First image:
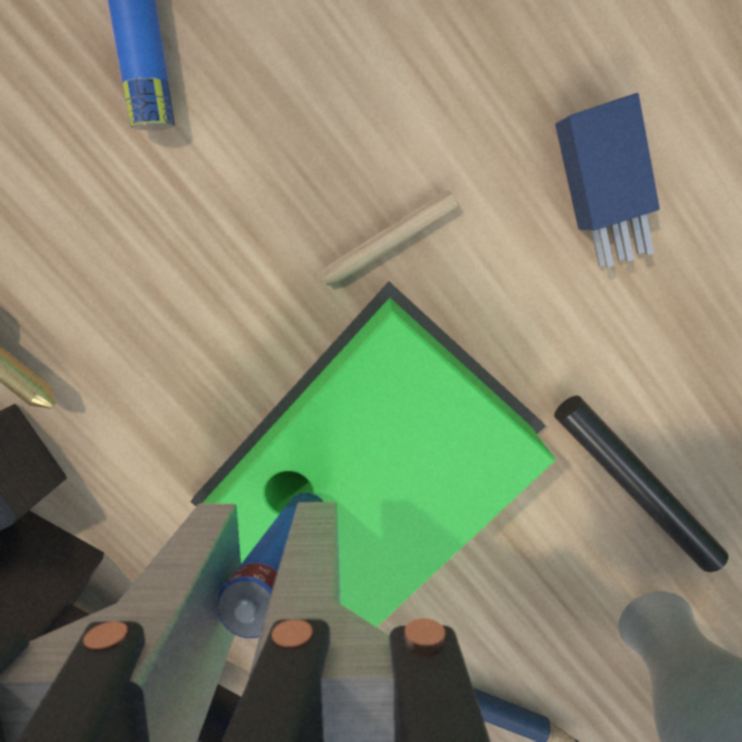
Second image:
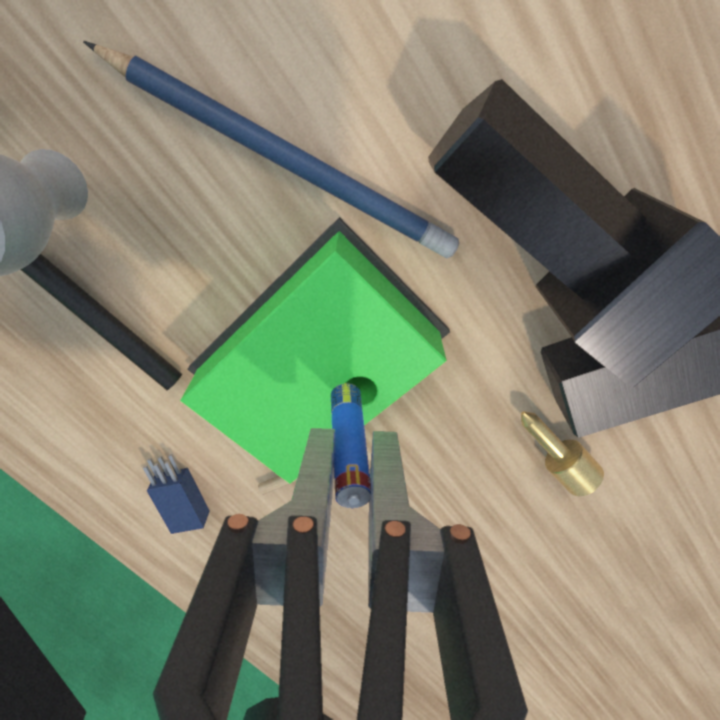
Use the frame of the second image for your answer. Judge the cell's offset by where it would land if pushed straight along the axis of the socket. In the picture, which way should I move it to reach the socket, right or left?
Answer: right
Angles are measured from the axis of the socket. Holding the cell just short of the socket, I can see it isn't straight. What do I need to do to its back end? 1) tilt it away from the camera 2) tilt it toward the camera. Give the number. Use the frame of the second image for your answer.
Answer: 2
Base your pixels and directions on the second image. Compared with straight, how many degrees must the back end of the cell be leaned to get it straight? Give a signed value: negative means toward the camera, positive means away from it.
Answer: -9°
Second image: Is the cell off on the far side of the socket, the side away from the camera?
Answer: No
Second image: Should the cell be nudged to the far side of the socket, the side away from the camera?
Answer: Yes
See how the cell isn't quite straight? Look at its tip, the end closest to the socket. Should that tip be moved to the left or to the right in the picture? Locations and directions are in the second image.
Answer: Right
